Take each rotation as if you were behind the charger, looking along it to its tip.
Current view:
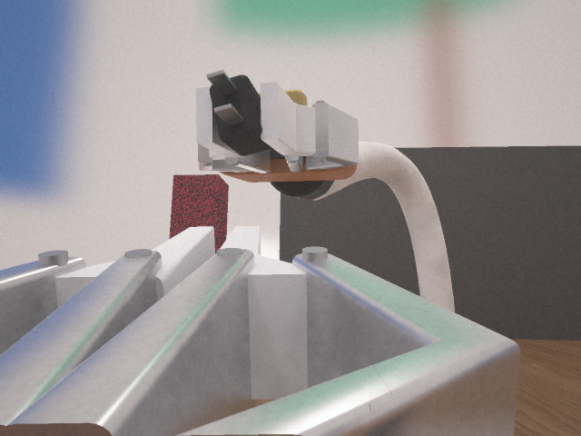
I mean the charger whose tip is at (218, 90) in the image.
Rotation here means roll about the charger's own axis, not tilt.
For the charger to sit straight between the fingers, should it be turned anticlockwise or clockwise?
anticlockwise
